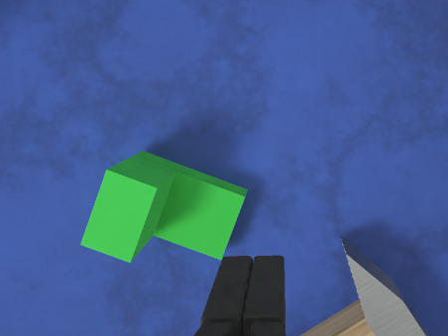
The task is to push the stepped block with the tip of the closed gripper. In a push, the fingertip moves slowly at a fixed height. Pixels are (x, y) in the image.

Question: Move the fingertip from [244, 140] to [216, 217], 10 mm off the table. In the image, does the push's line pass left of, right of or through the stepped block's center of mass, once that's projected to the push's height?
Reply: Right of it

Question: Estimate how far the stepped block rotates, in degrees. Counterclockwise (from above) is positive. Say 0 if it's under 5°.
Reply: -33
